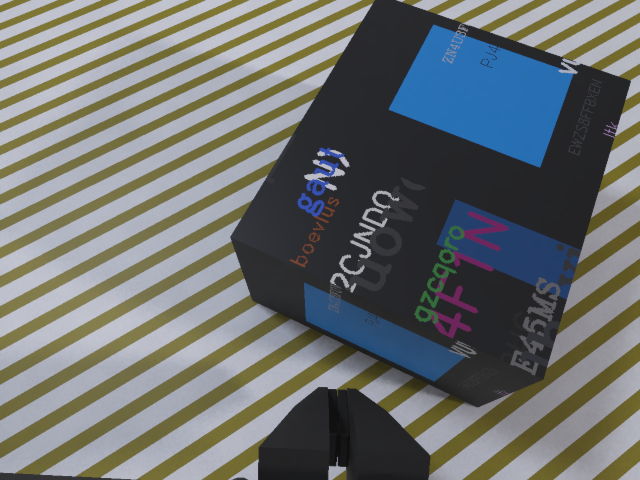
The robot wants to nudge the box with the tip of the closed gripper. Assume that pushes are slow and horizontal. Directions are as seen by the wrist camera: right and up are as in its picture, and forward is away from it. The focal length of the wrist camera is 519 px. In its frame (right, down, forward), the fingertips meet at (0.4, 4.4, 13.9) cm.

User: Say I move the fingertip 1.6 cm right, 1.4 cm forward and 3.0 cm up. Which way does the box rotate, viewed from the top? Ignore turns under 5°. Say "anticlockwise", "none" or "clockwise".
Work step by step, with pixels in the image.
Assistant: The push goes from (336, 402) to (387, 286).
In the image, it goes mostly up.
The center of mass is at (427, 198). Projected to the push's height, it's at (423, 209).
The push's line passes through the center of mass.
Pushing up, through the center of mass, slides it with almost no turn.
Answer: none

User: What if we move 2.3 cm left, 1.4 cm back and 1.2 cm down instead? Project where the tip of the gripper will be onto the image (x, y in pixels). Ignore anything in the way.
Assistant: (243, 471)

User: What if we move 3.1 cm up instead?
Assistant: (336, 285)

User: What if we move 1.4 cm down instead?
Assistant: (338, 455)
